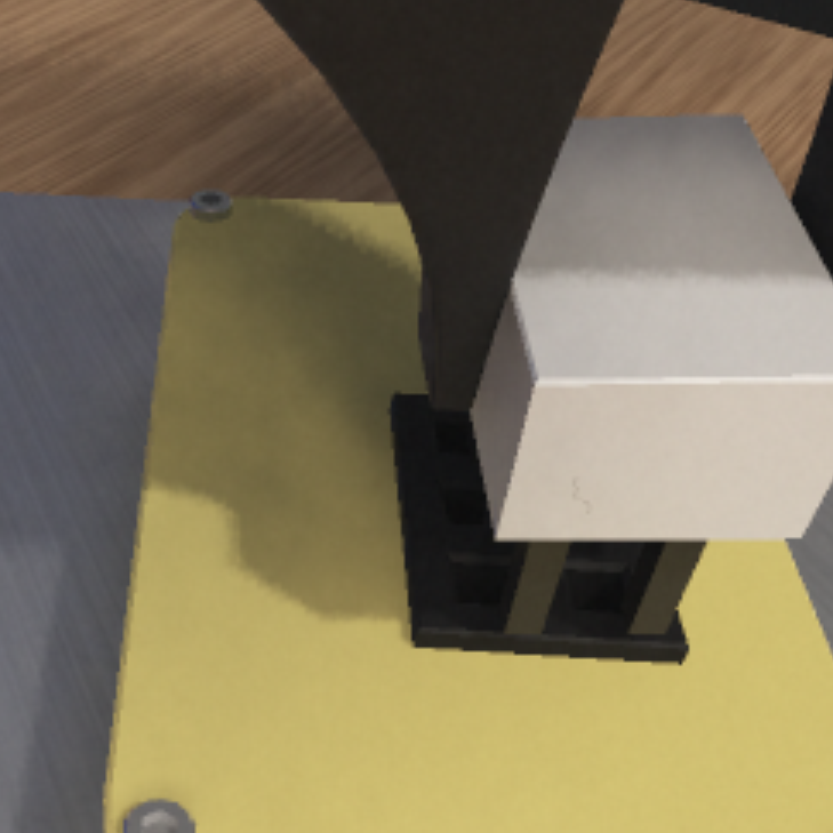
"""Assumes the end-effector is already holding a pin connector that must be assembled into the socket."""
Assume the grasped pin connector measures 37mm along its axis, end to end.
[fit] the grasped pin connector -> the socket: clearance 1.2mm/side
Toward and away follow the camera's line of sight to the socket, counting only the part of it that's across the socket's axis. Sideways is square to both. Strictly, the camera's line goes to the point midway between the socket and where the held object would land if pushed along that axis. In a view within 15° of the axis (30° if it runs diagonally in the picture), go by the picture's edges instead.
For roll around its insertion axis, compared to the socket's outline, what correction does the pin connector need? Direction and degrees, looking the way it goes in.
Clockwise 2°

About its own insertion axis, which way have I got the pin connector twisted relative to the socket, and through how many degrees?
Counterclockwise, through 2 degrees.

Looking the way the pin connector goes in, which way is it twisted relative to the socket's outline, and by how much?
Counterclockwise, 2°

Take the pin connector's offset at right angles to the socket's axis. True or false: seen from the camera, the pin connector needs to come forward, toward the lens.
False

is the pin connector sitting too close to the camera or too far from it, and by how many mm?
too close to the camera, 6.7 mm

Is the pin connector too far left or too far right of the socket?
right

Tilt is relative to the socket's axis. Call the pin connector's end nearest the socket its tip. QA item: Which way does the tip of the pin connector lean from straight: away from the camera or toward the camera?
The tip leans 5° away from the camera.

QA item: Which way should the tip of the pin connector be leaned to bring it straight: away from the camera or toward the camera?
The tip should be leaned 5° toward the camera.

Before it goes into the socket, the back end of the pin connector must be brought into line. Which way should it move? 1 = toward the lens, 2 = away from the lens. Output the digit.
2

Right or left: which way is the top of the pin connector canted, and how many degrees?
Left, 2 degrees

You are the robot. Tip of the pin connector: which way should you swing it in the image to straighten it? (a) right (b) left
b
